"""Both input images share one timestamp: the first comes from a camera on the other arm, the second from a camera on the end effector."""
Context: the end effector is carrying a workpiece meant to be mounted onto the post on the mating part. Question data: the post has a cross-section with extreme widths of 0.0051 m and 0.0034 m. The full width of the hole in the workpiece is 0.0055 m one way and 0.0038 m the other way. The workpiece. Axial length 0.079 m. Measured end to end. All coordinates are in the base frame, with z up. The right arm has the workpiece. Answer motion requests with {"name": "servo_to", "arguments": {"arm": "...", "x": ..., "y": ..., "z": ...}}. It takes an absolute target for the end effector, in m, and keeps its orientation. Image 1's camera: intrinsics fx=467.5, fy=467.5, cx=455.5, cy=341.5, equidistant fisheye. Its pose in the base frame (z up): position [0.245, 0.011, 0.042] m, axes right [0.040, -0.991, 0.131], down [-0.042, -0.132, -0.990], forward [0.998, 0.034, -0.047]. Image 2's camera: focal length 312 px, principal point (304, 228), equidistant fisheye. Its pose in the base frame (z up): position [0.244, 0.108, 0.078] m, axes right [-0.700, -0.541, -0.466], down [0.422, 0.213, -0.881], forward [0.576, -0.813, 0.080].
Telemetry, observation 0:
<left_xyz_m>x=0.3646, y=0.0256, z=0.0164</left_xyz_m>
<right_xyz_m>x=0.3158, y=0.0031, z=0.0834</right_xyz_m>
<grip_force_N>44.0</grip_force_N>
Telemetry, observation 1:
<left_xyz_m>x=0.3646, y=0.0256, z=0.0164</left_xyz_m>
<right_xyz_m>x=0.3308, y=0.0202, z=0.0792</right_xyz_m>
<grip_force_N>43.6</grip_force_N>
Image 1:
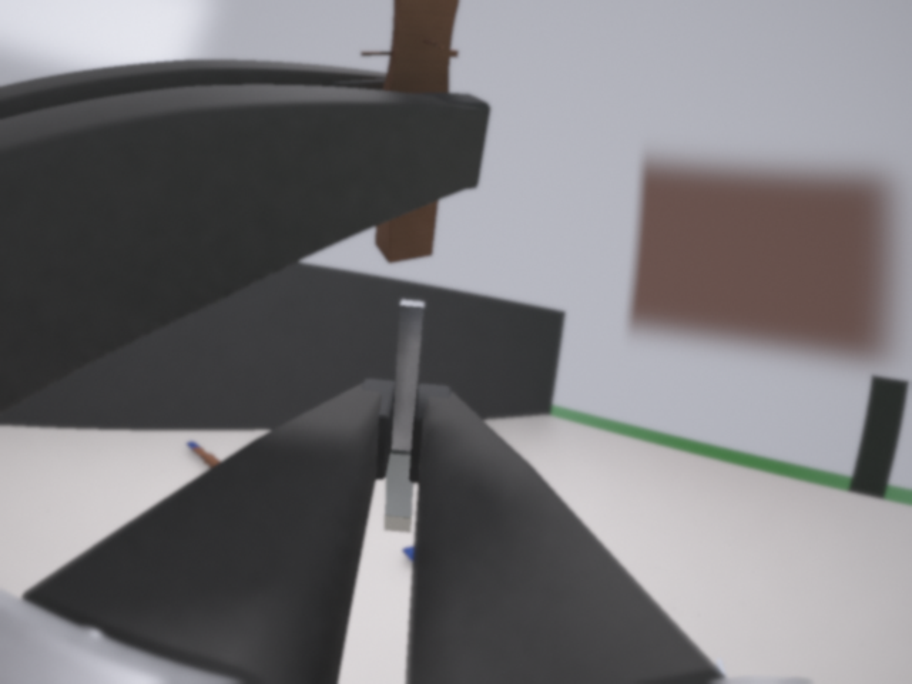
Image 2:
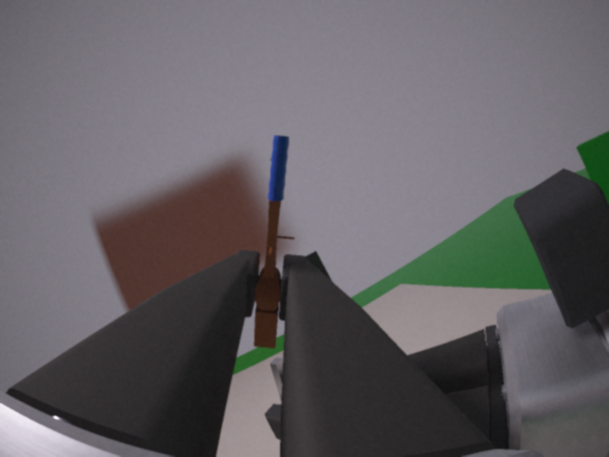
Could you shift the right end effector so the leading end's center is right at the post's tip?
{"name": "servo_to", "arguments": {"arm": "right", "x": 0.3350, "y": 0.0172, "z": 0.0681}}

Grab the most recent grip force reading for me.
43.6 N

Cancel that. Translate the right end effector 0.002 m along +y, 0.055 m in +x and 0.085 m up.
{"name": "servo_to", "arguments": {"arm": "right", "x": 0.3858, "y": 0.0222, "z": 0.1642}}
